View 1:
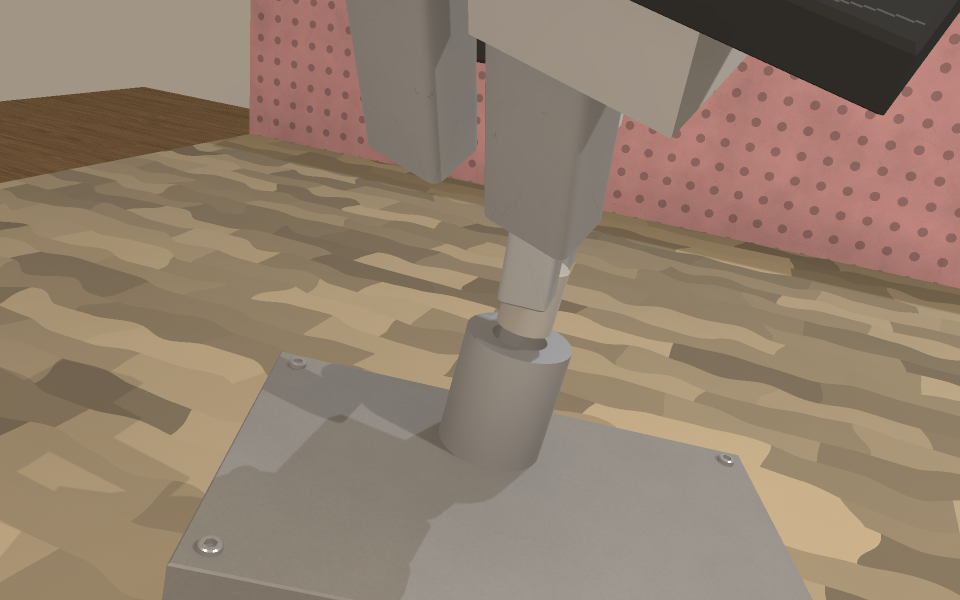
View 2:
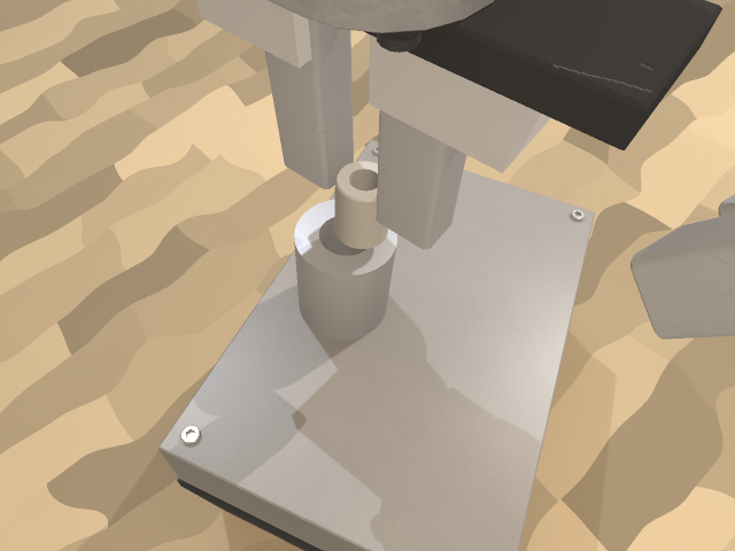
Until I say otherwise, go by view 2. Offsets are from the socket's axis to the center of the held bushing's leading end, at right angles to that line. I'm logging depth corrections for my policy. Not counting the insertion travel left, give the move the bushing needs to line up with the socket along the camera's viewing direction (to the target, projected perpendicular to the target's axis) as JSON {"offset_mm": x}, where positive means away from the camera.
{"offset_mm": 2}

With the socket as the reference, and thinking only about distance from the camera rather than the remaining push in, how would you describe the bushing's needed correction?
Further from the camera

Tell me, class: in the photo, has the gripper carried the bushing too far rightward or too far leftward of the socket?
It has carried it too far rightward.

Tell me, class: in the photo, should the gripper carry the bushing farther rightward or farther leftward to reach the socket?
It should carry it farther leftward.
